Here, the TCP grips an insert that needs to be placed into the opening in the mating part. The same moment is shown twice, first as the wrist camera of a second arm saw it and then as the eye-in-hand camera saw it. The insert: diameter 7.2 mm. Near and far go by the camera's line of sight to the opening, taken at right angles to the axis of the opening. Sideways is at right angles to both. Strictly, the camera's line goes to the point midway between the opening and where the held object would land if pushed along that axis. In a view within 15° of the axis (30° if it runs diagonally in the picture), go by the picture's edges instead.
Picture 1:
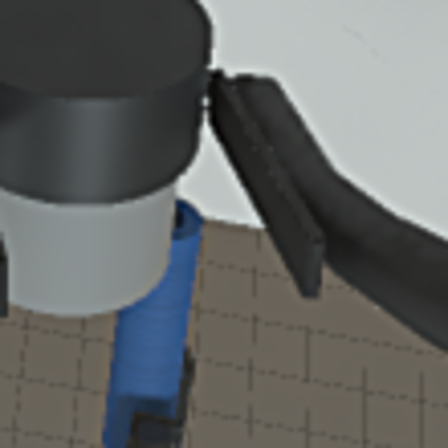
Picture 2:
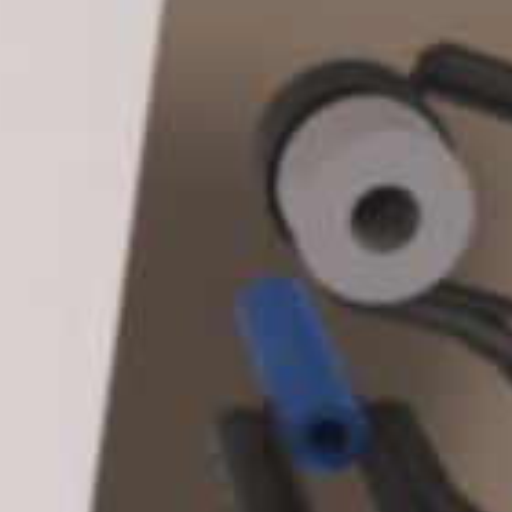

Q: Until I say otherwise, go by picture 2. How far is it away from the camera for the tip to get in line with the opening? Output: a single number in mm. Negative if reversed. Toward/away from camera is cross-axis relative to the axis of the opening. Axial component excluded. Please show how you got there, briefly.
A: Picture 2: tip at (271, 308), opening at (385, 219)
Picture 1: tip at (165, 217), opening at (64, 246)
Let g be the gap along the axis, d the offset away from picture 2's camera, and s the offset to the right in picture 2
s ≈ -14.6 mm
In picture 2 it looks 1.6 mm out along the axis: 0.39 g + 0.91 d + 0.1 s = 1.6
In picture 1 it looks -3.6 mm out along the axis: 0.77 g + 0.37 d + 0.52 s = -3.6
Solving: g = 4.5 mm, d = 1.4 mm
So: -1.4
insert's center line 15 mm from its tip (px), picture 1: (150, 333)
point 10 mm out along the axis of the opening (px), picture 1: (58, 327)
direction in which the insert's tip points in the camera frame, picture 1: [0.01, -0.81, -0.59]
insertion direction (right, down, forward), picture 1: [0.00, -0.80, -0.60]
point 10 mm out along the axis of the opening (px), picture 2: (405, 253)
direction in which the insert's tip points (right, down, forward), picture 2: [-0.09, -0.48, 0.87]
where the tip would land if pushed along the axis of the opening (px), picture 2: (265, 292)
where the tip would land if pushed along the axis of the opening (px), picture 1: (170, 179)
